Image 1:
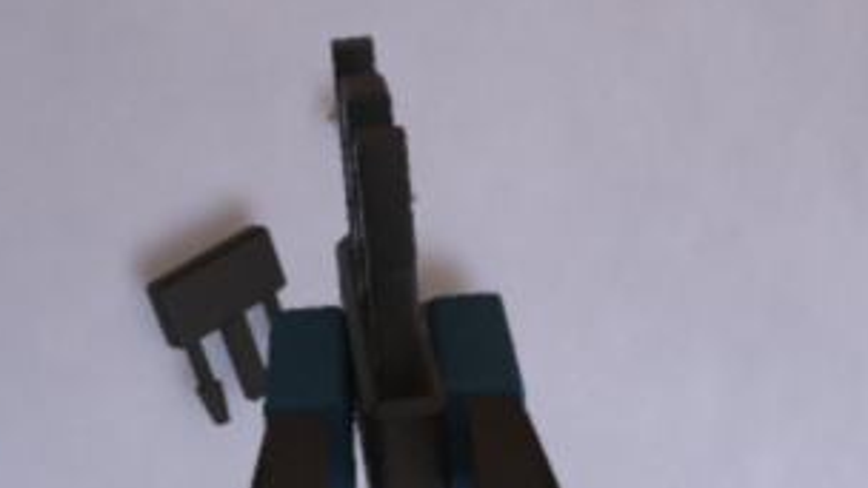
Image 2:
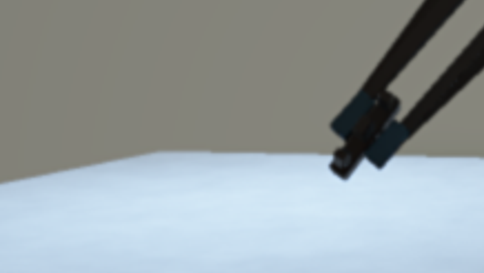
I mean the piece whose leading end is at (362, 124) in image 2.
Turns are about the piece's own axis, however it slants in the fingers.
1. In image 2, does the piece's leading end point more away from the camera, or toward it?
toward
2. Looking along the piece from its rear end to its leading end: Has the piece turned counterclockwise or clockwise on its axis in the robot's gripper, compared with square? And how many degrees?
clockwise, 4 degrees
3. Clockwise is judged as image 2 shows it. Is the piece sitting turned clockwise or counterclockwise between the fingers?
counterclockwise
